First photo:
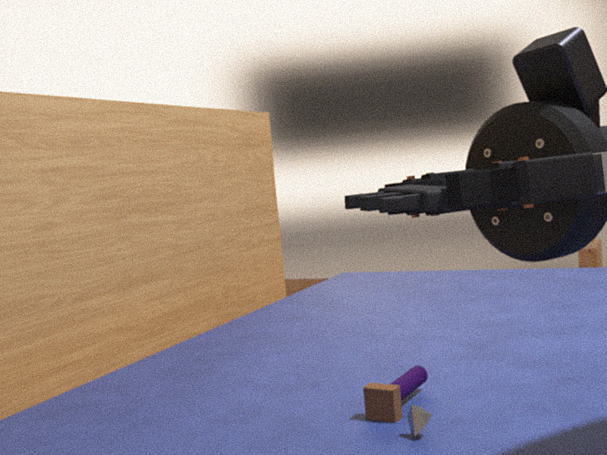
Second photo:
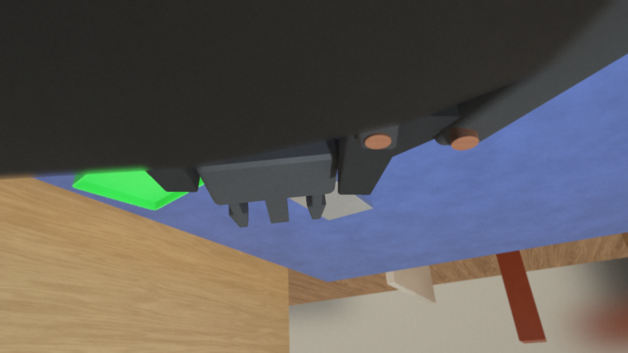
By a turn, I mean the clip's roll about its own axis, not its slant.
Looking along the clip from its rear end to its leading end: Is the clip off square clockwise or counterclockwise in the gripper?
Counterclockwise
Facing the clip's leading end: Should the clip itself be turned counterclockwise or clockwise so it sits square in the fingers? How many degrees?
Counterclockwise, 8°
